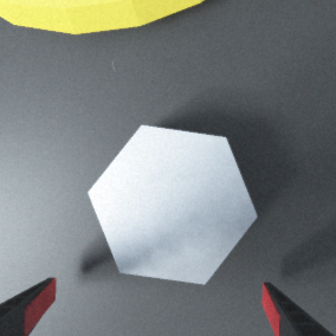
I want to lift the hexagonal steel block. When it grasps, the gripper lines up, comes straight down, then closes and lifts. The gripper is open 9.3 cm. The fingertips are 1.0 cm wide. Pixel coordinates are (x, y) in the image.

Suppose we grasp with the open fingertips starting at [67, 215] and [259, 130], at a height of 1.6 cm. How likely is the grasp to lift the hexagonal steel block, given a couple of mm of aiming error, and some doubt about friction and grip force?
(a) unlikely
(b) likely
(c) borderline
b
